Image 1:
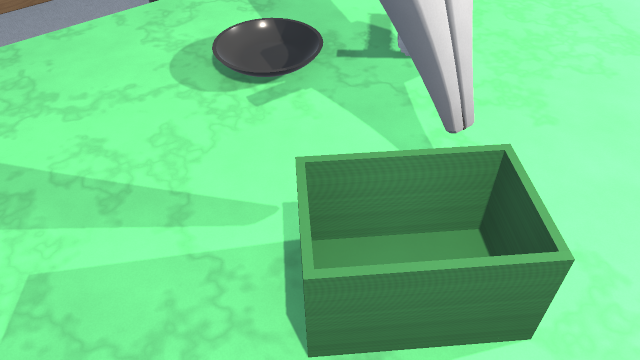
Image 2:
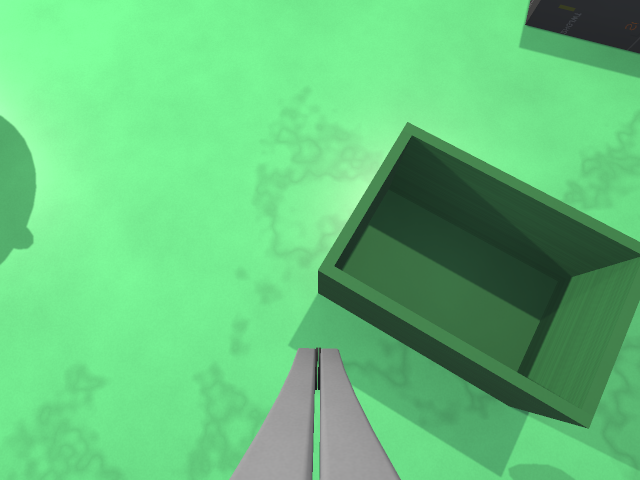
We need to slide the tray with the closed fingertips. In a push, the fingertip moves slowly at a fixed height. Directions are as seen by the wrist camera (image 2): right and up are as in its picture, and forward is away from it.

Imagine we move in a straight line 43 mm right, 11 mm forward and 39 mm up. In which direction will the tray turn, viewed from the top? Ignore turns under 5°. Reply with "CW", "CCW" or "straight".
CW

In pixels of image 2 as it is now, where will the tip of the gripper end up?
(436, 240)

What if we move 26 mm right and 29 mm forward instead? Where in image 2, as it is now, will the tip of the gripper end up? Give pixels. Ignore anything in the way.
(381, 335)

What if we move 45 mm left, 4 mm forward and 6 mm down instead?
(189, 369)
